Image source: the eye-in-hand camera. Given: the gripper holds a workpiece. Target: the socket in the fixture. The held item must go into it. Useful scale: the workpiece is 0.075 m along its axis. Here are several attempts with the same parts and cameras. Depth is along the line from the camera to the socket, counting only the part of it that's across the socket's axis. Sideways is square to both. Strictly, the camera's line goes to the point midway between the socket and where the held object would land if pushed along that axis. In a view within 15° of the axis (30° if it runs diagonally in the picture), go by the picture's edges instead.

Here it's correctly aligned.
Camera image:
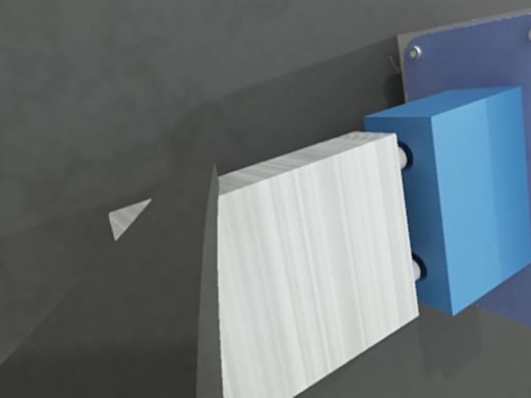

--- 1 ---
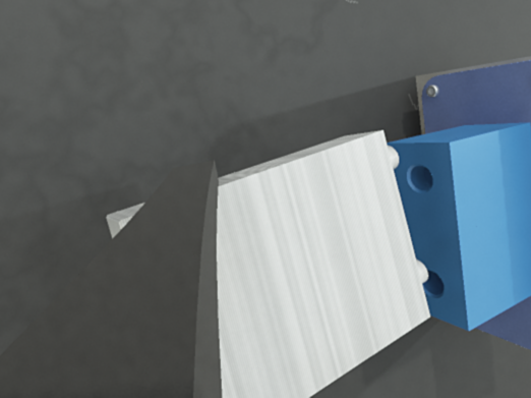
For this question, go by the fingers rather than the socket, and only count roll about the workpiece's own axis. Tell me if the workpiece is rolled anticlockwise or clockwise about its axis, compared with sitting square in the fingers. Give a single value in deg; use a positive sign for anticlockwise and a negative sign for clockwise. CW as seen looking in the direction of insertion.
8
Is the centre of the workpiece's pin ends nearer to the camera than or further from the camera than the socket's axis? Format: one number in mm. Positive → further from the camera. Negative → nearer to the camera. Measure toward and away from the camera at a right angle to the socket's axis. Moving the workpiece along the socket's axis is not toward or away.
-7.9
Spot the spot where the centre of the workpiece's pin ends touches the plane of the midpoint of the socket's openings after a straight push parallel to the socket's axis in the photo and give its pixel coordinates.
[435, 203]
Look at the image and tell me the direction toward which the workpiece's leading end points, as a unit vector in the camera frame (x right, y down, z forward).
[0.86, -0.26, 0.43]

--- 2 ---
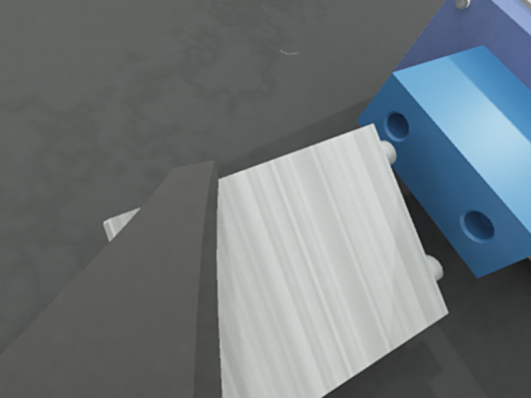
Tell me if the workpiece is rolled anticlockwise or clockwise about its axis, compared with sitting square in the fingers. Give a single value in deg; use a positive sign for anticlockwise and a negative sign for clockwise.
17
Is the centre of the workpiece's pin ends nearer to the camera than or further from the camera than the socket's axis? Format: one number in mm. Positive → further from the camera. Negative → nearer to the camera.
6.7
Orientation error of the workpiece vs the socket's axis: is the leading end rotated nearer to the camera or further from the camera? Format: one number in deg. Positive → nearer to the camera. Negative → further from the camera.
0
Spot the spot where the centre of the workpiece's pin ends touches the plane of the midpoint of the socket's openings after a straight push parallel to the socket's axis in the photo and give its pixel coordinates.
[428, 199]
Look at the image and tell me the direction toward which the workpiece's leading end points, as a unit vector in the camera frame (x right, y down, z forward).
[0.87, -0.29, 0.39]

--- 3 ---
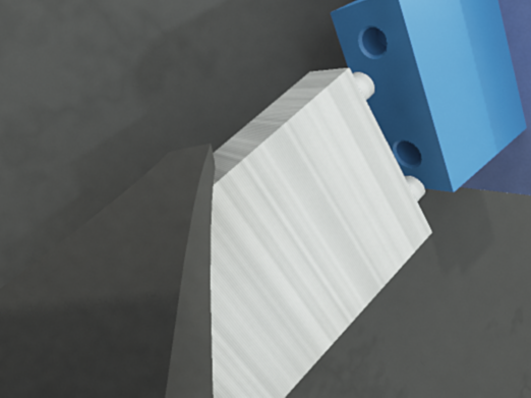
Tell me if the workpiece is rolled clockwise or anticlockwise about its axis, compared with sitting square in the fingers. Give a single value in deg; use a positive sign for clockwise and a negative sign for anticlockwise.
2
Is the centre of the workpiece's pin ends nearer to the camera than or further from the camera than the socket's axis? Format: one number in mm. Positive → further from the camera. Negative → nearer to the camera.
-1.7
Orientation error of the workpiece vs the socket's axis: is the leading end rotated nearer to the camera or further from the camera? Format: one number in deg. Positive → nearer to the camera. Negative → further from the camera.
10
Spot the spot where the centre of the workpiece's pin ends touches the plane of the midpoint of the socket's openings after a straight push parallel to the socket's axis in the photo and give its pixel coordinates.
[412, 120]
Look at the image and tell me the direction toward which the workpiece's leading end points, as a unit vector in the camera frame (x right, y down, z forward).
[0.74, -0.62, 0.27]

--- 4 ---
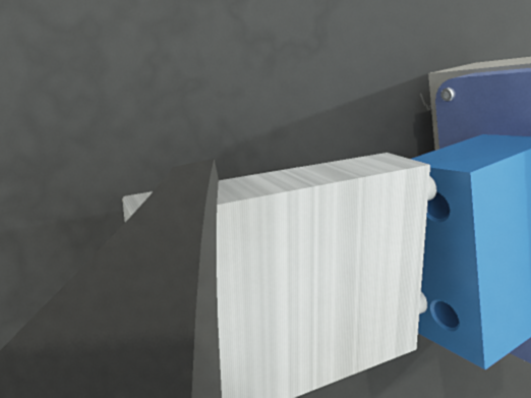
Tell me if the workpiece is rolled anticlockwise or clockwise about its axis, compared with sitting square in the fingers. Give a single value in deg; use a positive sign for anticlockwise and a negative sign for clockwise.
-6
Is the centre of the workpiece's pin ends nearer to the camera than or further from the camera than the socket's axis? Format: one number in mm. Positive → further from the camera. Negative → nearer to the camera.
-4.7
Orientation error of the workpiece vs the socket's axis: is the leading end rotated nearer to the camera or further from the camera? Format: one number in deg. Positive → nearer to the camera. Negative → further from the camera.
0
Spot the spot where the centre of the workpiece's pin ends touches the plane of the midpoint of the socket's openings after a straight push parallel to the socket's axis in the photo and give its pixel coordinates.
[438, 237]
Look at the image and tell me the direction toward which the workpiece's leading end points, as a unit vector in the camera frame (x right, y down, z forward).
[0.92, -0.13, 0.36]

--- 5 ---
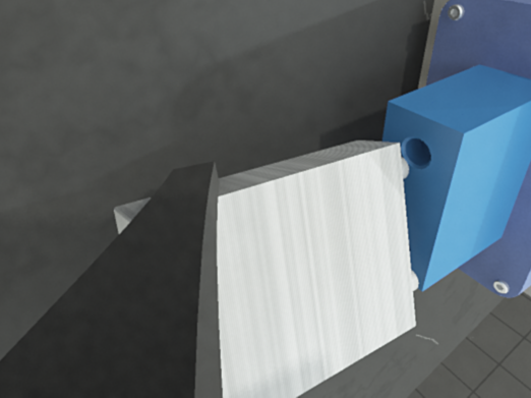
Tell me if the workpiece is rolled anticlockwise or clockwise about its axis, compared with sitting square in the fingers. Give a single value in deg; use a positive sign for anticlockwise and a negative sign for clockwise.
0
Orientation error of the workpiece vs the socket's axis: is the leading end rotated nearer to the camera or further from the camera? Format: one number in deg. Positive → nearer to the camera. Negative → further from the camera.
-6
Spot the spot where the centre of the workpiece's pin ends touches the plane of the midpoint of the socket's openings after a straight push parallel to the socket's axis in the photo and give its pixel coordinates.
[412, 219]
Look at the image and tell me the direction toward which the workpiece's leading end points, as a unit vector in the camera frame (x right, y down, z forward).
[0.87, -0.21, 0.45]

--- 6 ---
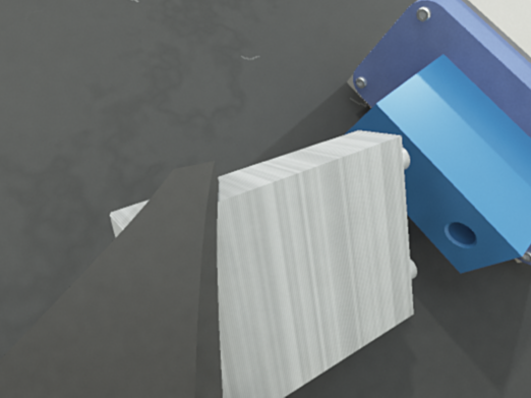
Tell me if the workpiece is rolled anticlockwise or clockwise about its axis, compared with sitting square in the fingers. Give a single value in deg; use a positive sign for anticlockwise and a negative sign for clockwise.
-4
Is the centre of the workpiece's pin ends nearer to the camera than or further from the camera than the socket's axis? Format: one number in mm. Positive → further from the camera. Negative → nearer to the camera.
-2.0
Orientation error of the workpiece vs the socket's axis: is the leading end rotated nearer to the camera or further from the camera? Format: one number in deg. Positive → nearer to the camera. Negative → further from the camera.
-4
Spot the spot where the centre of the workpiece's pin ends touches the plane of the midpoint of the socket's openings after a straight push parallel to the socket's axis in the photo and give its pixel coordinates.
[426, 190]
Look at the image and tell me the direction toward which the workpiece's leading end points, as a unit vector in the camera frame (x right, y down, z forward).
[0.86, -0.26, 0.43]

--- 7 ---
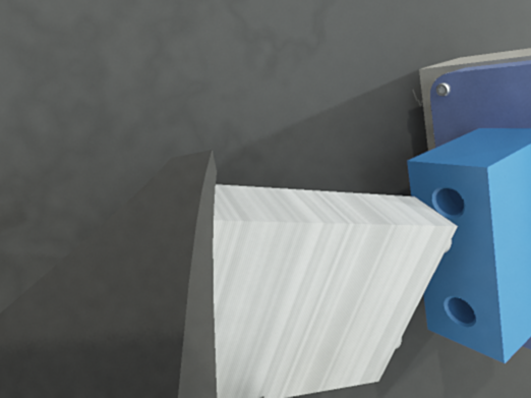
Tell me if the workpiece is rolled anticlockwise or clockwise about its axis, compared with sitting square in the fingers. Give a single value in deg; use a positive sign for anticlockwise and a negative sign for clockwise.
-19
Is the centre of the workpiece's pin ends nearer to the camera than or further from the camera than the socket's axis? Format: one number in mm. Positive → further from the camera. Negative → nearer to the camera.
7.4
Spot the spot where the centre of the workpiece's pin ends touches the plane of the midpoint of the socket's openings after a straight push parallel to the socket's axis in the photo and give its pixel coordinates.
[440, 272]
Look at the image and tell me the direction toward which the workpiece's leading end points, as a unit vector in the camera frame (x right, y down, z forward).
[0.91, 0.09, 0.40]
